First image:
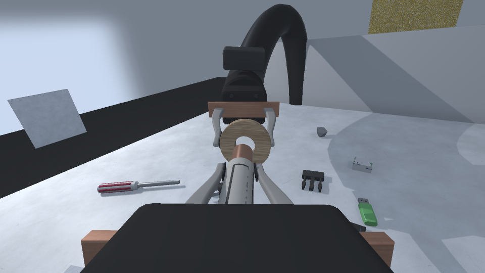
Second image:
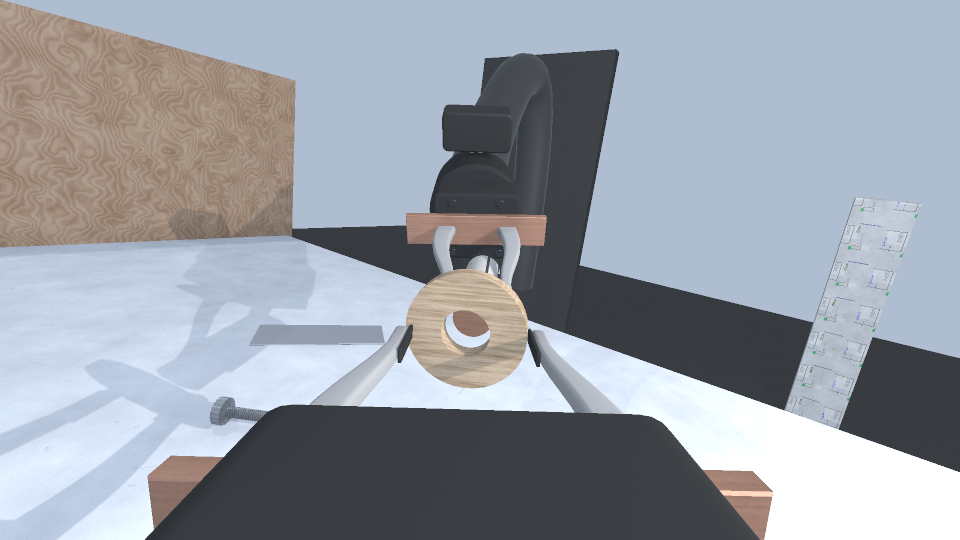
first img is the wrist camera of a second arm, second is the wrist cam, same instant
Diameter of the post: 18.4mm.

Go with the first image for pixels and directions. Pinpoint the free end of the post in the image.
(242, 152)

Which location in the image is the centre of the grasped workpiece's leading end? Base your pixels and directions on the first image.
(244, 146)

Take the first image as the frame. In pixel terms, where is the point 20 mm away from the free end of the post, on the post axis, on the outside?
(244, 142)

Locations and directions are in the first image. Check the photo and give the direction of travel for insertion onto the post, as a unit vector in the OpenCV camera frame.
[-0.07, 0.43, -0.90]

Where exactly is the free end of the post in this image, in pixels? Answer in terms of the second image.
(473, 317)

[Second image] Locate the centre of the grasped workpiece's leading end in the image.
(468, 325)

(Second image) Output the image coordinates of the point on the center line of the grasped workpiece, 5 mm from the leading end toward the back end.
(466, 330)

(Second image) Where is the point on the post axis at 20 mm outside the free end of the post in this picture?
(469, 334)

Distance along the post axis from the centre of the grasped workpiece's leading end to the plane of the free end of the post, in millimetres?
12.1 mm

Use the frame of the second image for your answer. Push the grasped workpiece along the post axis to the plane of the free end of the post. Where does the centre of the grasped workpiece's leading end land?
(471, 316)

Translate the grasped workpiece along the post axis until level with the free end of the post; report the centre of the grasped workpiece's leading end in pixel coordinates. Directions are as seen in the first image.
(243, 152)

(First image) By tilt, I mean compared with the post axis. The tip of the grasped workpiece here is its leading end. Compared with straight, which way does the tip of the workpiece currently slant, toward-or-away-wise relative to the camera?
Toward the camera

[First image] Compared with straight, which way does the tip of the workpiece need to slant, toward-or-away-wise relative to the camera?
Away from the camera

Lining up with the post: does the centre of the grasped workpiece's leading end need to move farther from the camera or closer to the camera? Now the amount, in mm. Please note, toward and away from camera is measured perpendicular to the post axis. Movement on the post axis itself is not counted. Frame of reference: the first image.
0.7 mm farther

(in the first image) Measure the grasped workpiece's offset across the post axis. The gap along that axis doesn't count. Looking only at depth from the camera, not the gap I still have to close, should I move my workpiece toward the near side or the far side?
Toward the far side.

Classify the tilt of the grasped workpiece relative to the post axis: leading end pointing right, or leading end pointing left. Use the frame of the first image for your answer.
Left

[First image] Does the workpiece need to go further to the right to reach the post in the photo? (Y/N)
N
